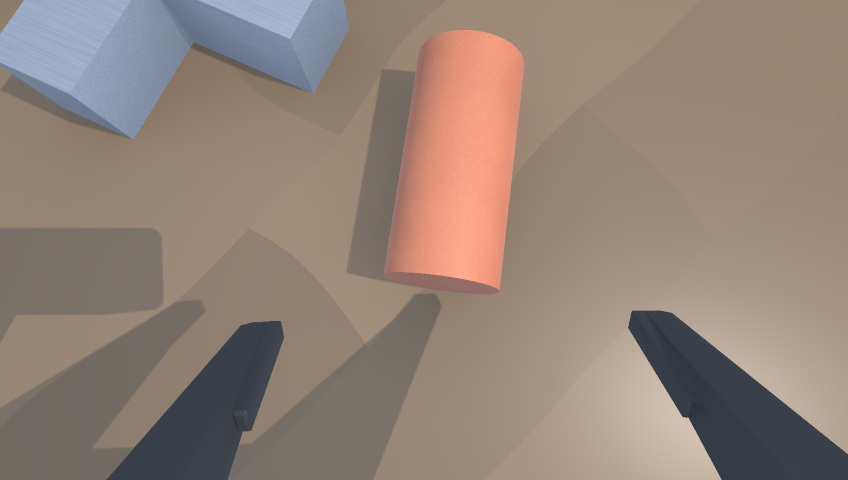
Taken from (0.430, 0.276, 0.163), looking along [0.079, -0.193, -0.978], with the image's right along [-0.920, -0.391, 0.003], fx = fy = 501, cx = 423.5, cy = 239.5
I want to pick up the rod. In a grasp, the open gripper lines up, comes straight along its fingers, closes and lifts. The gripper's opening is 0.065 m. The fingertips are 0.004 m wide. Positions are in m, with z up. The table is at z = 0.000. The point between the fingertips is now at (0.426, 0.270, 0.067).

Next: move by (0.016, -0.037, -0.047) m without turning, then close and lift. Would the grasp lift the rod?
Yes

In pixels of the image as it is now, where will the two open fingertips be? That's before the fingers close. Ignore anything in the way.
(333, 194) and (553, 188)

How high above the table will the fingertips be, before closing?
0.020 m

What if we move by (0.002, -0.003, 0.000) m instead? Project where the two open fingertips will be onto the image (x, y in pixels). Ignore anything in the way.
(279, 311) and (622, 301)

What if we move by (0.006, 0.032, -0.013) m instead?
(203, 466) and (526, 455)
